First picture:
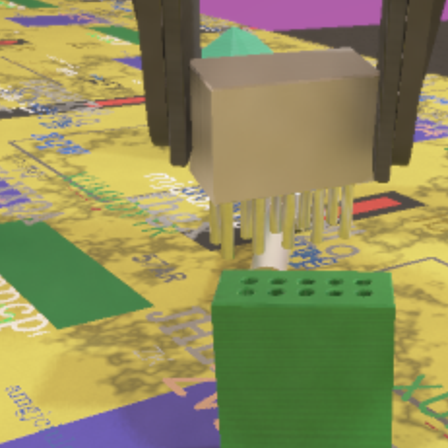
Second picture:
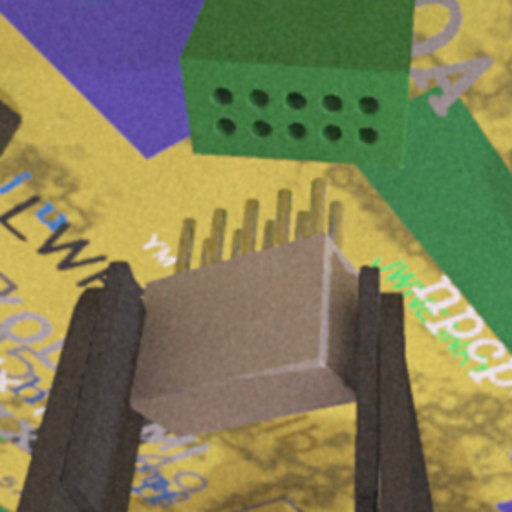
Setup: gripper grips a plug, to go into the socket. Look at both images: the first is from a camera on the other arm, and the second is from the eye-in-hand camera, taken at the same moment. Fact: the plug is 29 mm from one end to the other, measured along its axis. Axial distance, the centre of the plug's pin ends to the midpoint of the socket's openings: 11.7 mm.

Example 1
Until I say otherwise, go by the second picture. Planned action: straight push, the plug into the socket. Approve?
Not yet. Tilt the plug's back end 6° left and 10° to the near side, pivoting on its leading end. Roll it 26° clockwise, as seen from its back end. Shift the plug 1.5 mm right and 8.6 mm to the near side. Then slide it straight in.
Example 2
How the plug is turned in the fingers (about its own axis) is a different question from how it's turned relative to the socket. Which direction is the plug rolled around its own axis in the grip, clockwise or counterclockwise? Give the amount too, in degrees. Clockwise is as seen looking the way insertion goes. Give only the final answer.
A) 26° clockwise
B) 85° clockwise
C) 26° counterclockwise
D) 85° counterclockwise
C
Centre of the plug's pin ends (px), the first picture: [281, 238]
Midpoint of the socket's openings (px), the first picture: [305, 286]
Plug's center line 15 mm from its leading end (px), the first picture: [283, 153]
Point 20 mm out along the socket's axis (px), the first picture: [303, 175]
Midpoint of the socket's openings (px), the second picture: [295, 117]
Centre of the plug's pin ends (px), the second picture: [262, 213]
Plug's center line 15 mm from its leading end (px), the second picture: [252, 305]
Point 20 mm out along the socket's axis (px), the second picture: [274, 209]
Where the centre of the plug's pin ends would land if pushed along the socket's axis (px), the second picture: [274, 161]
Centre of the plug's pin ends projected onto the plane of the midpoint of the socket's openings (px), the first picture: [283, 304]
